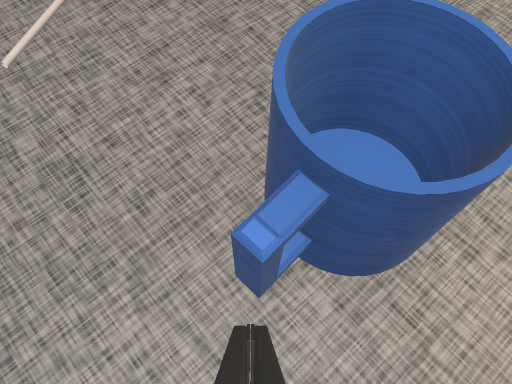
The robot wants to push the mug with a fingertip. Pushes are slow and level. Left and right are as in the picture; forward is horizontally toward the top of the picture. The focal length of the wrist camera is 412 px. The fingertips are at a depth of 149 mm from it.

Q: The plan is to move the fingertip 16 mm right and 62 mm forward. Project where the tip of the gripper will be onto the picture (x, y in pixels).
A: (288, 190)

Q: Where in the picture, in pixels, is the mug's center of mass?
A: (354, 167)

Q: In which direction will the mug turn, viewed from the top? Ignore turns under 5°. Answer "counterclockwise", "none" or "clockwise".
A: clockwise

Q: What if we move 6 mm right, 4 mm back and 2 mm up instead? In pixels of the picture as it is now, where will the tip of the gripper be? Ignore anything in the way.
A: (267, 356)
